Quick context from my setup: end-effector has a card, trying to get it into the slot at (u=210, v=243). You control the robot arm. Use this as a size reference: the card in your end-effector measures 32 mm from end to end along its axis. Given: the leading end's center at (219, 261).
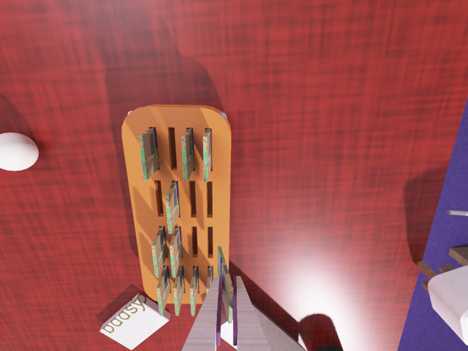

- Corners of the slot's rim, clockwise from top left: (207, 226), (212, 226), (212, 258), (207, 258)
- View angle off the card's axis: 44°
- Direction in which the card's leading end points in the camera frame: [-0.24, -0.38, 0.89]
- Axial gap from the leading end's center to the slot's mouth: 16 mm
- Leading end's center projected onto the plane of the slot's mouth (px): (220, 244)
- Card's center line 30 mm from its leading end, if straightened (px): (216, 303)

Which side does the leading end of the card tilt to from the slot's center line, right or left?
Left

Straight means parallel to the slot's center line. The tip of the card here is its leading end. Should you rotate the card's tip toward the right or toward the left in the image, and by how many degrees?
Toward the right, 14°

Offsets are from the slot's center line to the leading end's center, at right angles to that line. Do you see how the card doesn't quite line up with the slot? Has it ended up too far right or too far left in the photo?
It's ended up too far right.

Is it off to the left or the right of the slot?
right
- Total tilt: 14°
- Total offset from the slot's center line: 7 mm
